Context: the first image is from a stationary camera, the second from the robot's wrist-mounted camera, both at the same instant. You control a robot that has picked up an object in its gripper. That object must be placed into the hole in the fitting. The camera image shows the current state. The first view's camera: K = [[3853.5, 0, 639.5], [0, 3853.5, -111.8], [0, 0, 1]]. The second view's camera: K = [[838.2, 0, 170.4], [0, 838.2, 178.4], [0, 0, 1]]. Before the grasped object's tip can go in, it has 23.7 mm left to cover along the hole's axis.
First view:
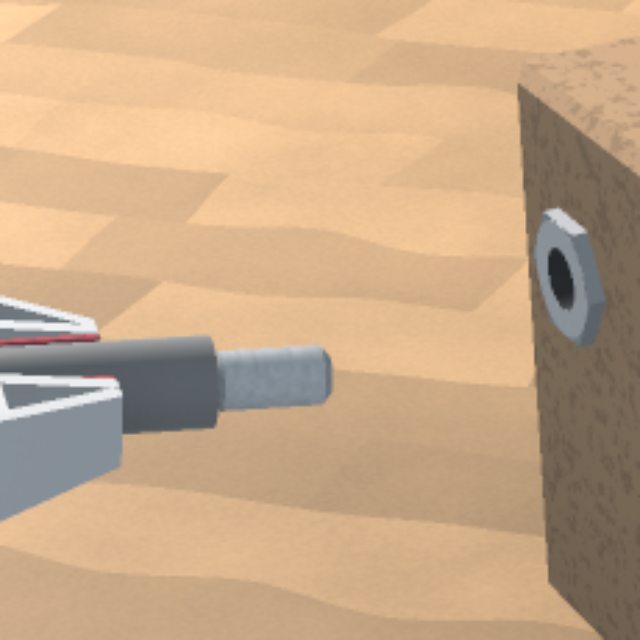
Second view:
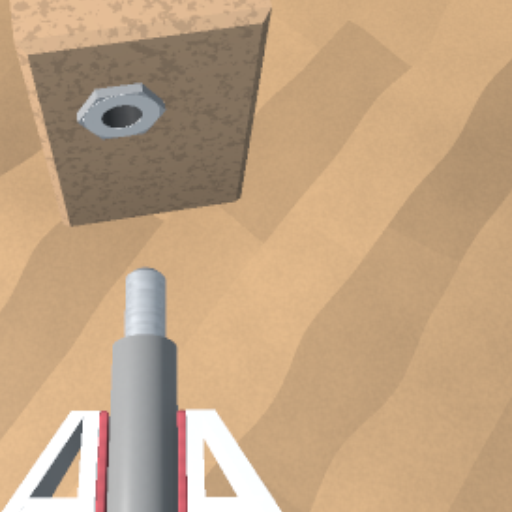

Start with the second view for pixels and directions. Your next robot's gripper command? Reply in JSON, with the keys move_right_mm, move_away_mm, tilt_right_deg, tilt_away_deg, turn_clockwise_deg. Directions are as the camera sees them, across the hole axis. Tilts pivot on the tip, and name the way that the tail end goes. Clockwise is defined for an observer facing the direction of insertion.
{"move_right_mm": 0.3, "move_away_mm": -4.0, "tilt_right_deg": 9, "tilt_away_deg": 7, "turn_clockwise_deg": 0}
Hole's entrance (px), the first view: (561, 279)
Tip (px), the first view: (328, 374)
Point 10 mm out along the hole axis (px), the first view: (463, 302)
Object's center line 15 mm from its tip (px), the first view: (167, 384)
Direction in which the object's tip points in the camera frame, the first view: [0.96, -0.03, 0.28]
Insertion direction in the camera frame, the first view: [0.90, -0.18, 0.39]
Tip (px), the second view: (145, 274)
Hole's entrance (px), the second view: (122, 116)
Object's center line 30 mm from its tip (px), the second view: (142, 497)
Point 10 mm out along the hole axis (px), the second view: (131, 174)
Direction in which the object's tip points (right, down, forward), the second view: [0.00, -0.82, 0.57]
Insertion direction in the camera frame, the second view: [-0.17, -0.87, 0.46]
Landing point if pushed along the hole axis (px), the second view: (122, 130)
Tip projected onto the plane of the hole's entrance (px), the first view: (562, 317)
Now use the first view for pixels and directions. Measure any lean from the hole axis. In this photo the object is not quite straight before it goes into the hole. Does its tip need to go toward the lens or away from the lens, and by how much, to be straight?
Away from the lens, 5.5°
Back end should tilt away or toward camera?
toward
